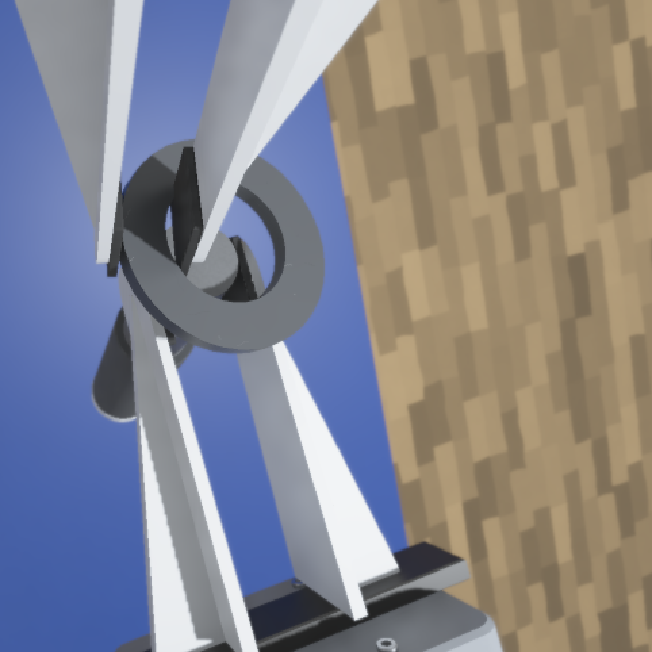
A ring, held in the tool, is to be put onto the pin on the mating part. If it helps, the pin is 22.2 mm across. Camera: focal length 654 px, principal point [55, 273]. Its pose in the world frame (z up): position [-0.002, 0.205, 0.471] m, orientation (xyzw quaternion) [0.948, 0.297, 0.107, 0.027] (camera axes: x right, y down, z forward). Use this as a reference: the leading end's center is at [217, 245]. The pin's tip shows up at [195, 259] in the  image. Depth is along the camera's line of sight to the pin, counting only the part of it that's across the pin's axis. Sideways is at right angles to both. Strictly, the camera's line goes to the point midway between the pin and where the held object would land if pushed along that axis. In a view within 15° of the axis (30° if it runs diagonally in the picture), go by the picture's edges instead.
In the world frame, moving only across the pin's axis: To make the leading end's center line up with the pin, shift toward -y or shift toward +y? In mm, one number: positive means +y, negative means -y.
-3

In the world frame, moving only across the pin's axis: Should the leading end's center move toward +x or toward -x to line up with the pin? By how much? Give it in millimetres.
-x, 3 mm

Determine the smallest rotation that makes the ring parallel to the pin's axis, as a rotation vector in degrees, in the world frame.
[5, -12, 7]

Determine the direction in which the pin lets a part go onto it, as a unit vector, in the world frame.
[0.39, -0.32, -0.86]

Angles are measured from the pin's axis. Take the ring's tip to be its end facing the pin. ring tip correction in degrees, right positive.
13.5

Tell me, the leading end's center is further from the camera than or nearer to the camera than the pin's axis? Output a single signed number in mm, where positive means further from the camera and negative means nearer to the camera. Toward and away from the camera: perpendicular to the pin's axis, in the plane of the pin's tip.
3

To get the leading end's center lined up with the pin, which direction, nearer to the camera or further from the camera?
nearer

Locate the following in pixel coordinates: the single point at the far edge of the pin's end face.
[214, 227]

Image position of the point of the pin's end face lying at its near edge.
[175, 293]

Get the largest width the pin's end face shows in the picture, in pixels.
87 px

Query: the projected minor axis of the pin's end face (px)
76 px

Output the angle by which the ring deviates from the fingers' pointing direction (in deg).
18.6 degrees

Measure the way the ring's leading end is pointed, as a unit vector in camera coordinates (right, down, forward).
[-0.28, 0.33, 0.90]

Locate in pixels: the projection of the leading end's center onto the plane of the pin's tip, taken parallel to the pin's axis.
[210, 257]

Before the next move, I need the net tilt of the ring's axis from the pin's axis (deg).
14.9 degrees
